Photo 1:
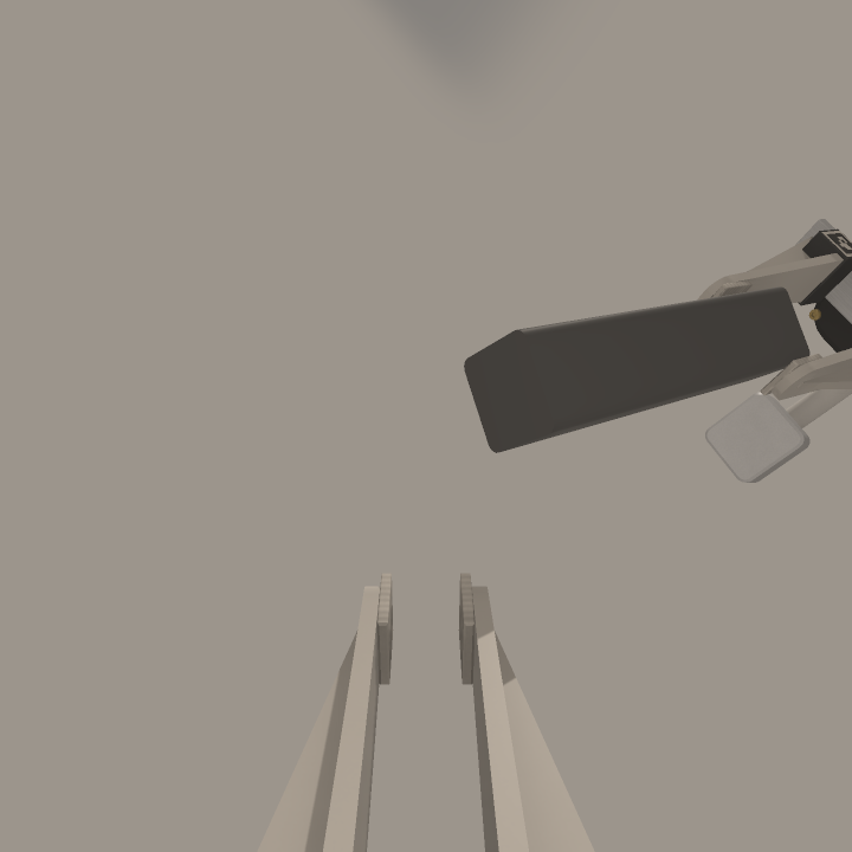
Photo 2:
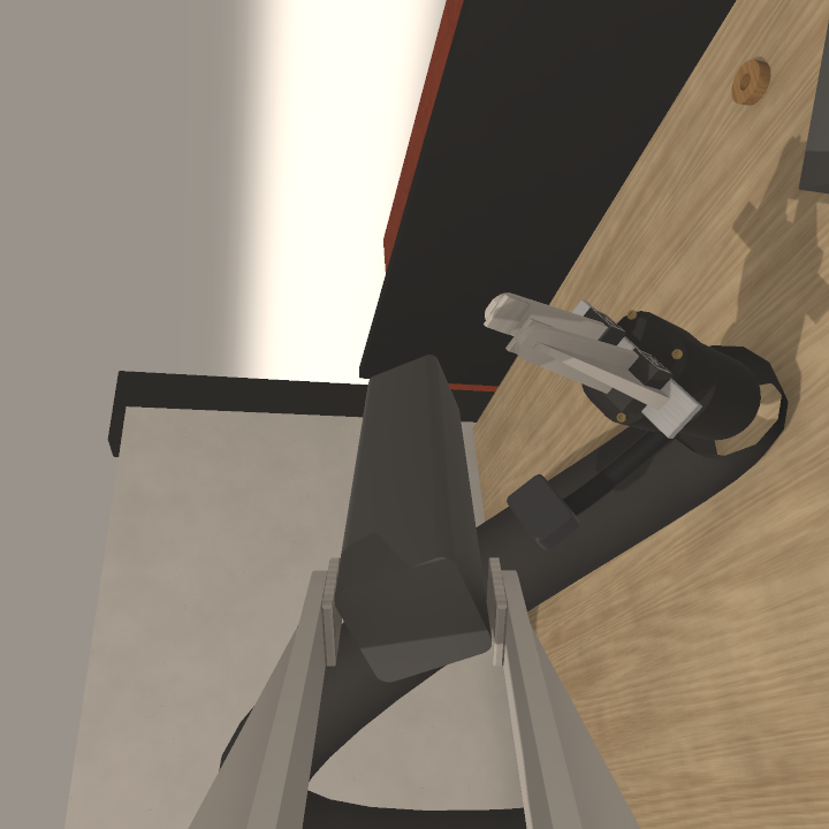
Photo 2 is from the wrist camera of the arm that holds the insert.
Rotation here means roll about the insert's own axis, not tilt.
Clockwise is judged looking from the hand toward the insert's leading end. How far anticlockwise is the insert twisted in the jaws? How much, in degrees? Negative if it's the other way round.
+22.8
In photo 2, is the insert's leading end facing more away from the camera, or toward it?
Away
